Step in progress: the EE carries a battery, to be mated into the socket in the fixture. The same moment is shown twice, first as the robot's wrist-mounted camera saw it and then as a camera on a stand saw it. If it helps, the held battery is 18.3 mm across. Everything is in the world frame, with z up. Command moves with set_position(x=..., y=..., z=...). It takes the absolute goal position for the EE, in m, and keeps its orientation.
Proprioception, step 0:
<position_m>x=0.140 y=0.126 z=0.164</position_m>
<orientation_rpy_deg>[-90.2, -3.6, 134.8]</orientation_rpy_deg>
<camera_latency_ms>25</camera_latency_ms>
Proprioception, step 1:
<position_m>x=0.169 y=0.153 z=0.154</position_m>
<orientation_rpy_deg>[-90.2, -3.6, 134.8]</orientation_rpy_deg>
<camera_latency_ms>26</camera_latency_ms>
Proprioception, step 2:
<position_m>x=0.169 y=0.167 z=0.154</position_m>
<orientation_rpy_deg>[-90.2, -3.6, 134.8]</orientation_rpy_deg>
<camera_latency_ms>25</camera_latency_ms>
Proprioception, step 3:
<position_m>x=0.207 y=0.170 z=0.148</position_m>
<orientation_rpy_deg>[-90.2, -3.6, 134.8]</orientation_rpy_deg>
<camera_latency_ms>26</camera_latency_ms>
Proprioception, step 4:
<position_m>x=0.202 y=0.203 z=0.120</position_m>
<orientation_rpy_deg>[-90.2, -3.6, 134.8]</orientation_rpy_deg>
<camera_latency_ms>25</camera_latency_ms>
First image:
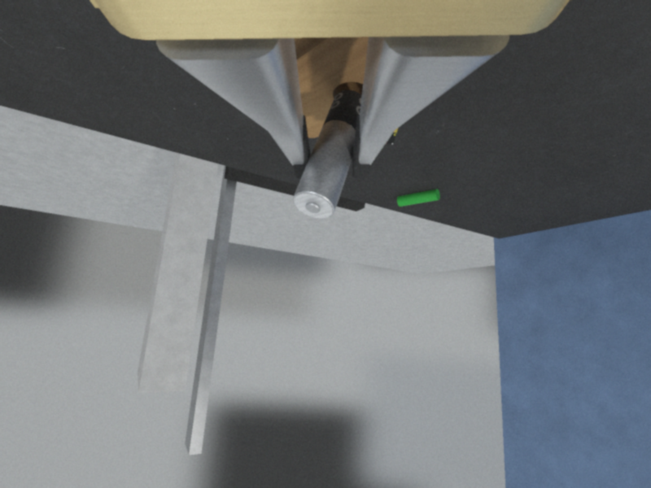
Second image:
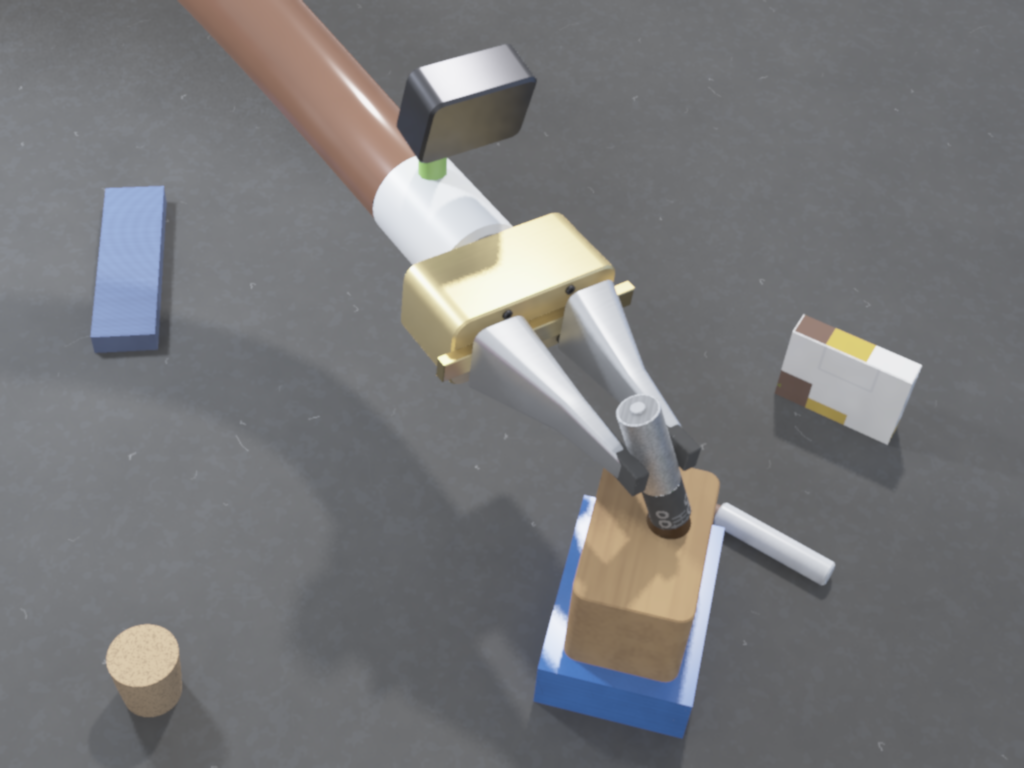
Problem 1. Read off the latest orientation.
[-90.2, -3.6, 134.8]

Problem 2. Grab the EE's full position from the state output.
x=0.202 y=0.203 z=0.120

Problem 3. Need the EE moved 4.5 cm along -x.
set_position(x=0.157, y=0.203, z=0.120)

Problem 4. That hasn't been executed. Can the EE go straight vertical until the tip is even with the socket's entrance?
set_position(x=0.202, y=0.203, z=0.114)
